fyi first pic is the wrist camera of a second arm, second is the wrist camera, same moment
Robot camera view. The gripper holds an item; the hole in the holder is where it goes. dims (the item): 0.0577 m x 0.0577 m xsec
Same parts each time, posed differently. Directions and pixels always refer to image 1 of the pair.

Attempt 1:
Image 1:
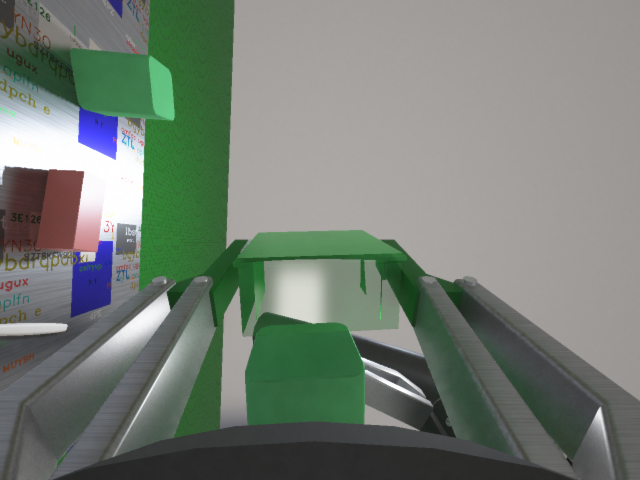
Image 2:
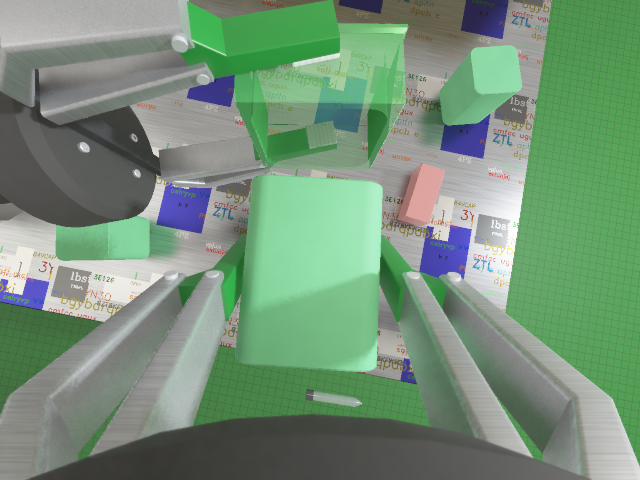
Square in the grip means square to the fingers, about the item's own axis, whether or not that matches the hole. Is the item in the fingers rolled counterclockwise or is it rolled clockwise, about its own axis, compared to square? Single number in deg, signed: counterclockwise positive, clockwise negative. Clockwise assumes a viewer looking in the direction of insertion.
0

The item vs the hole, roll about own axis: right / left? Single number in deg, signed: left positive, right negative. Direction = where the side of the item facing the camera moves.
0

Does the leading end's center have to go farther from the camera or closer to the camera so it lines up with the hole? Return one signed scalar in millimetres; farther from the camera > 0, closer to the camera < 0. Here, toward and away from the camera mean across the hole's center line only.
0.9

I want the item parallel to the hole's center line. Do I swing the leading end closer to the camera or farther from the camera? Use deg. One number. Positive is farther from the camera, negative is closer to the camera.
-3
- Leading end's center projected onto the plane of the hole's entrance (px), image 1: (303, 302)

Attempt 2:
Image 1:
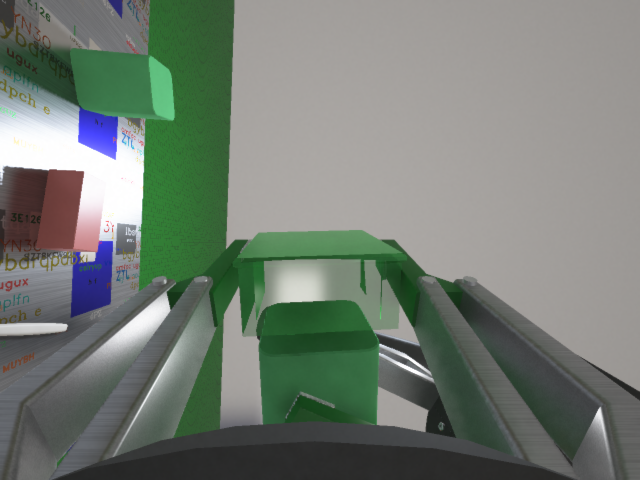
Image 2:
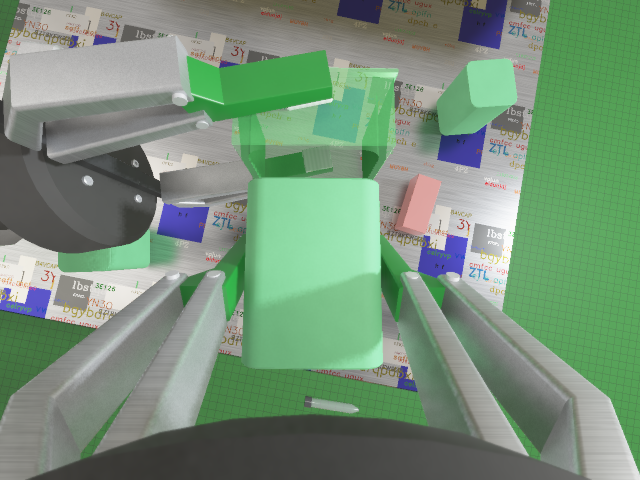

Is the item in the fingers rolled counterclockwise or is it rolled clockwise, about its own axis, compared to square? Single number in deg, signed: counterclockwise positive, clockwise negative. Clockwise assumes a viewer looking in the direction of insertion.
0

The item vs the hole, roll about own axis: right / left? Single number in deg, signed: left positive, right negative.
0

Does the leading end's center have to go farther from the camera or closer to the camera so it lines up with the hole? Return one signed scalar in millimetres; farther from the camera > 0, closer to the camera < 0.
0.0

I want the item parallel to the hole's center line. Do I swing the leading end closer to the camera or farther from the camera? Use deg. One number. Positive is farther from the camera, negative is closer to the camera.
0
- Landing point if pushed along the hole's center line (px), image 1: (315, 301)

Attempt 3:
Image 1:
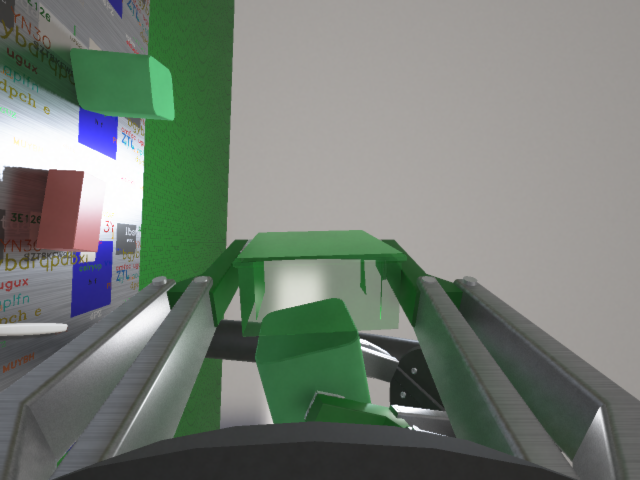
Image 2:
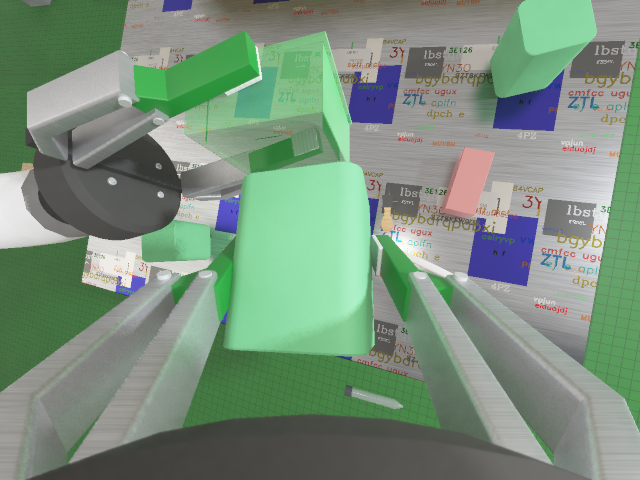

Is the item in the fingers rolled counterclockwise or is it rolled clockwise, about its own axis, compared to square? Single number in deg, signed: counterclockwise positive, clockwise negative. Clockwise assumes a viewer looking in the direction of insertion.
16

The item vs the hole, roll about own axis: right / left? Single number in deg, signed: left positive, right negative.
-1

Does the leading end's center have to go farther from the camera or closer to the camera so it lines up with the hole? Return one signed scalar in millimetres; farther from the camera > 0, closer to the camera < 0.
-16.3

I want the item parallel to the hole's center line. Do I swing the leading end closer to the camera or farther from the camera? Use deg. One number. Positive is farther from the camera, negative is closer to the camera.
2
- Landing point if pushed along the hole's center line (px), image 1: (304, 290)

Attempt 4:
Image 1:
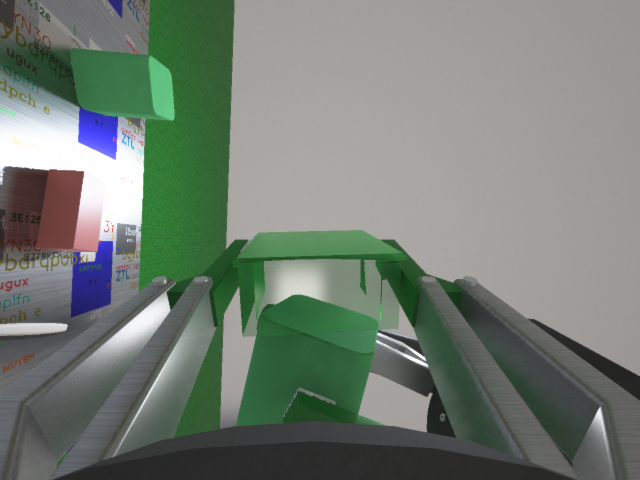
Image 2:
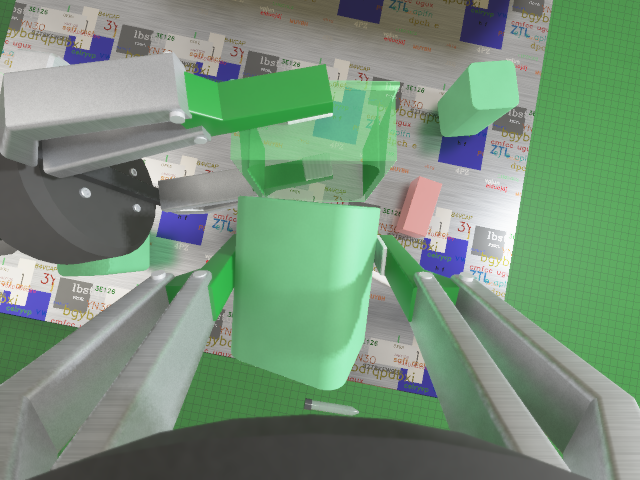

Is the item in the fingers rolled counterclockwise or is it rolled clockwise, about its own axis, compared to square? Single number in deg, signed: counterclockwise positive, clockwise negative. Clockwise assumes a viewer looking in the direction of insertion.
22

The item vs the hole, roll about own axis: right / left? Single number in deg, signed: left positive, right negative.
22

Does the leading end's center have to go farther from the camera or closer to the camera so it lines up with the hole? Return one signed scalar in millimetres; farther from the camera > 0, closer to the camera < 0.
-1.5

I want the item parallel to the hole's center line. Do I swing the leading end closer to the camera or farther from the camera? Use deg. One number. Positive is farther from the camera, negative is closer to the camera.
-6
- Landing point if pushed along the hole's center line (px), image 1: (325, 300)
